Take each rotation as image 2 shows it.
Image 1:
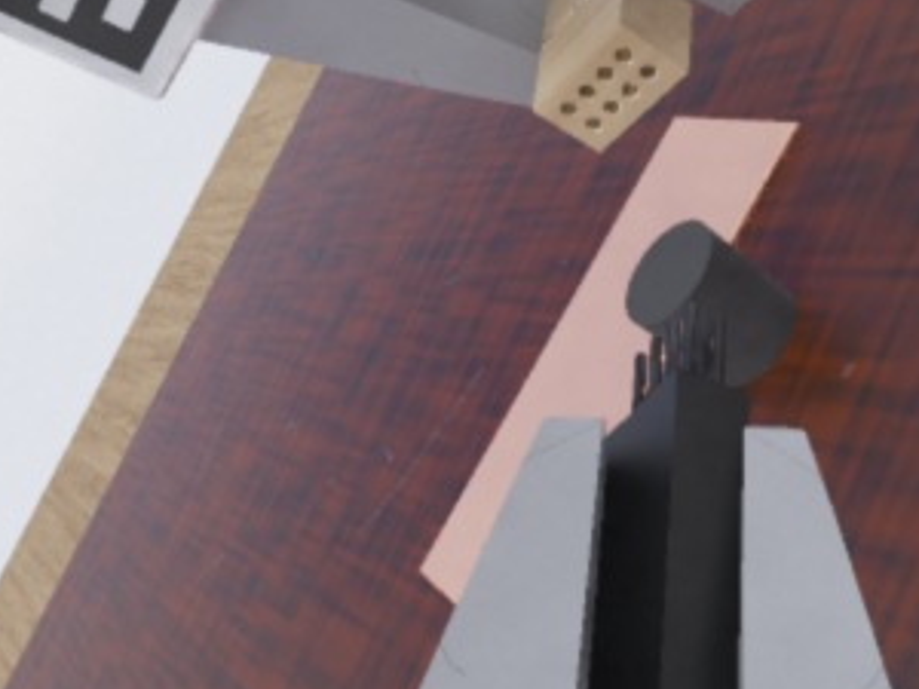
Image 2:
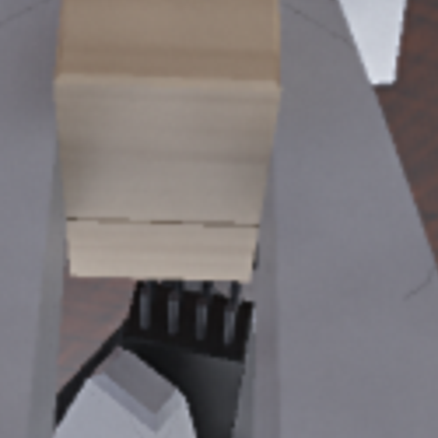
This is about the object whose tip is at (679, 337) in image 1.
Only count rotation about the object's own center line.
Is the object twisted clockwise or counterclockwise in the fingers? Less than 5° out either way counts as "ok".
counterclockwise
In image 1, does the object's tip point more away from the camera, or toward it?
away
